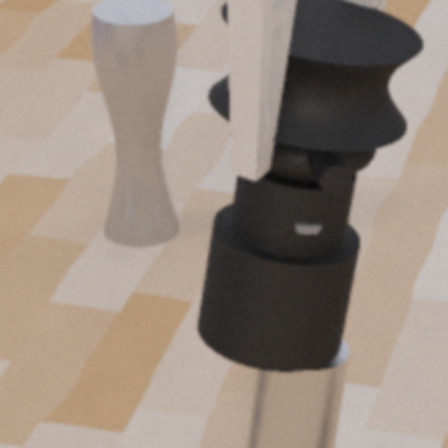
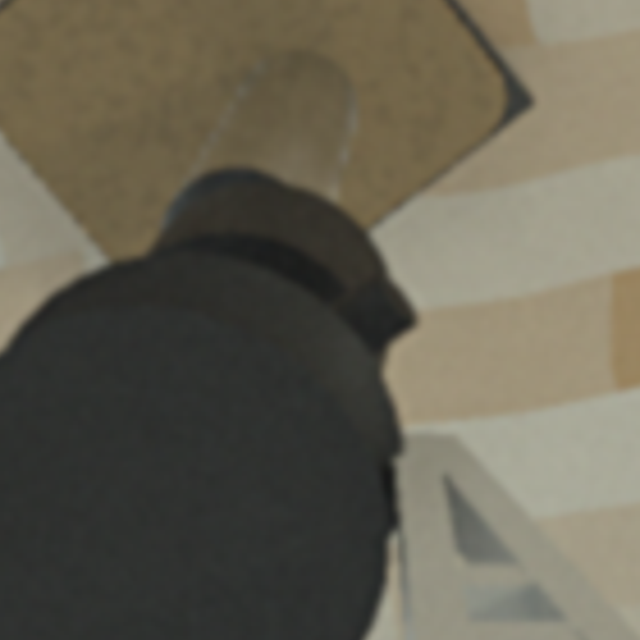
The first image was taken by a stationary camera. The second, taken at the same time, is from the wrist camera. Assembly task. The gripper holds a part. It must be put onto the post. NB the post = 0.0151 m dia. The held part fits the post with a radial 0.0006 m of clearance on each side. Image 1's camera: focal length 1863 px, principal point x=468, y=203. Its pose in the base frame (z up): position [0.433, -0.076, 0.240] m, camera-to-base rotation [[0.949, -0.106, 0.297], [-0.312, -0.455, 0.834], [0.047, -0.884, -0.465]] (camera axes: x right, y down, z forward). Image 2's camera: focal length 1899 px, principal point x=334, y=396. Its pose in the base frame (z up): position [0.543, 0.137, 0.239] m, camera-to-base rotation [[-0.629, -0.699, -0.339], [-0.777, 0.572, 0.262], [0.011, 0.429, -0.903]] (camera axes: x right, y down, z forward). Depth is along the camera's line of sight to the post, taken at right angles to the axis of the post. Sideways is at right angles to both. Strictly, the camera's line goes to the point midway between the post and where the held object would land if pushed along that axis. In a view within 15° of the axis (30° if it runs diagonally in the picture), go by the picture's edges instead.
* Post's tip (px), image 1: x=305, y=346
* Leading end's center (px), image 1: x=269, y=336
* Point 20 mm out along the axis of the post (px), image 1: x=320, y=241
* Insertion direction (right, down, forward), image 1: [-0.16, 0.89, 0.42]
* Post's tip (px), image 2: x=239, y=245
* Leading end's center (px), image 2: x=267, y=307
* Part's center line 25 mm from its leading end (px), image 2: x=225, y=391
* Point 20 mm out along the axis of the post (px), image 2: x=212, y=307
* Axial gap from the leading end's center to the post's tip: 1 mm
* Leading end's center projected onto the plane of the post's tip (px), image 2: x=269, y=303
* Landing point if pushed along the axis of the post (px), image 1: x=268, y=343
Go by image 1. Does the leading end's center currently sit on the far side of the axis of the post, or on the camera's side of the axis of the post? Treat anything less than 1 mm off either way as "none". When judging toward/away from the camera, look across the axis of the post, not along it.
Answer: none
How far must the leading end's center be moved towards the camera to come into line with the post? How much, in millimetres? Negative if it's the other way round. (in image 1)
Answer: -1
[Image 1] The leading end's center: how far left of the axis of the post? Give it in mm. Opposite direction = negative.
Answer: 6
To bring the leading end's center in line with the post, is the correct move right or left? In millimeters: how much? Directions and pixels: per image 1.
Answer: 6 mm right
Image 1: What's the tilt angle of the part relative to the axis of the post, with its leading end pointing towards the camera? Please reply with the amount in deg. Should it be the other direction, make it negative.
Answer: 2
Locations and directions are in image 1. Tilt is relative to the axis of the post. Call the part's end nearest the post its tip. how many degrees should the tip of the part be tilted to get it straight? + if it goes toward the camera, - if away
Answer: -2°
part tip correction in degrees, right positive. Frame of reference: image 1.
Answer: 2
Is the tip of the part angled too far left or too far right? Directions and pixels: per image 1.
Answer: Too far left
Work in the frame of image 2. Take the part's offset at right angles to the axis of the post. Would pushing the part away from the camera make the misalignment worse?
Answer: Yes
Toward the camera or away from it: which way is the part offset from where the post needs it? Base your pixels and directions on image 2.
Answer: Away
